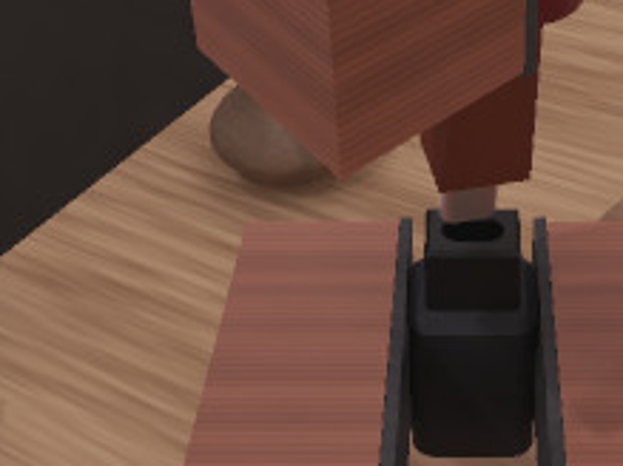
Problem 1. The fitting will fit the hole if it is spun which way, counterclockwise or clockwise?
clockwise

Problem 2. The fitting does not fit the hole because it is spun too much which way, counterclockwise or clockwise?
counterclockwise

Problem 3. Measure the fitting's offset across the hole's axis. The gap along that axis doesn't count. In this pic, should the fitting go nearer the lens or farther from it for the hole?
Farther

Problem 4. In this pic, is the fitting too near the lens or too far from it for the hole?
Too near

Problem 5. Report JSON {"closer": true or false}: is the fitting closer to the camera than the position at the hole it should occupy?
{"closer": true}

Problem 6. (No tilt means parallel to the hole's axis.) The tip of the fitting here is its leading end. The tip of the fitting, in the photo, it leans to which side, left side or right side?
left

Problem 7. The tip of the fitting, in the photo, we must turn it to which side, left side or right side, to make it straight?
right
